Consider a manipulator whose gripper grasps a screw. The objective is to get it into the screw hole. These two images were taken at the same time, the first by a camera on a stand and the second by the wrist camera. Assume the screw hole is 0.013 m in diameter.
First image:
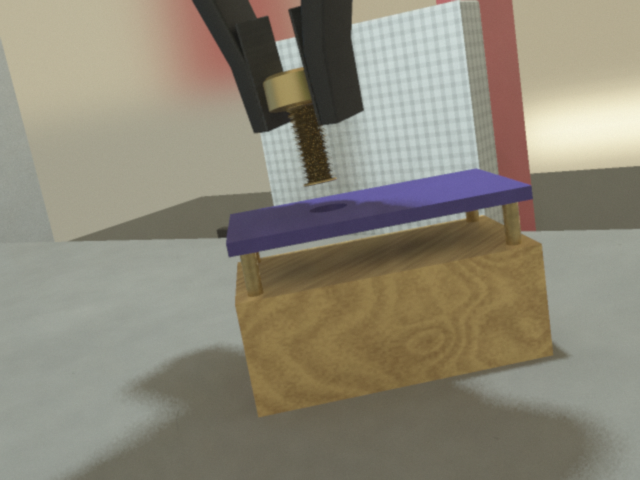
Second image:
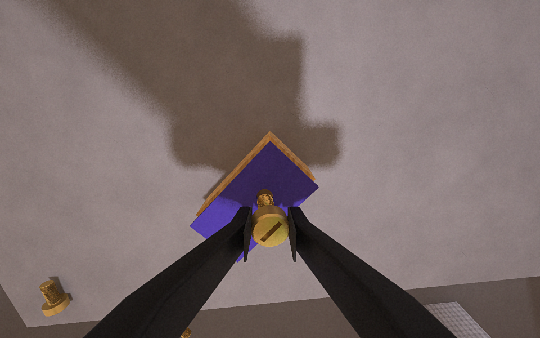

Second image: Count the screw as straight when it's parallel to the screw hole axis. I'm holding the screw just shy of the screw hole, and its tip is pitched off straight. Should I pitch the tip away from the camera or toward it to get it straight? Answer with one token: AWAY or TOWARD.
AWAY

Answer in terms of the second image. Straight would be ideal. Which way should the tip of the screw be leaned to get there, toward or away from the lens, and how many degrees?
Away from the lens, 3°

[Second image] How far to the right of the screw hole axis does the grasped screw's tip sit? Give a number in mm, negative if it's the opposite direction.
0.4

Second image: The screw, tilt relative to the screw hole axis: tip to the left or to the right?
Left

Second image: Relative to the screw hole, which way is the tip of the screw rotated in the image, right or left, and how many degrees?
Left, 7 degrees
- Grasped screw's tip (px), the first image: [320, 183]
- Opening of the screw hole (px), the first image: [328, 208]
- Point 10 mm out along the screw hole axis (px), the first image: [323, 179]
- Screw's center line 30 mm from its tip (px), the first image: [300, 95]
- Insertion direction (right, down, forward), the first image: [0.17, 0.96, 0.22]
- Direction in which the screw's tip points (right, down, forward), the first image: [0.22, 0.97, 0.10]
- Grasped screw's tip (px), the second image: [265, 200]
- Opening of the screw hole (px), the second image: [264, 196]
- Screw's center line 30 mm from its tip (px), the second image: [269, 224]
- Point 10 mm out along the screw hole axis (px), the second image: [264, 202]
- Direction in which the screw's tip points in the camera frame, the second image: [-0.12, -0.34, 0.93]
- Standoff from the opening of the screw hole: 8.8 mm
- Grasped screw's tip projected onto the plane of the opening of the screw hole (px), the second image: [265, 195]
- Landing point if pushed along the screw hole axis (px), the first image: [325, 208]
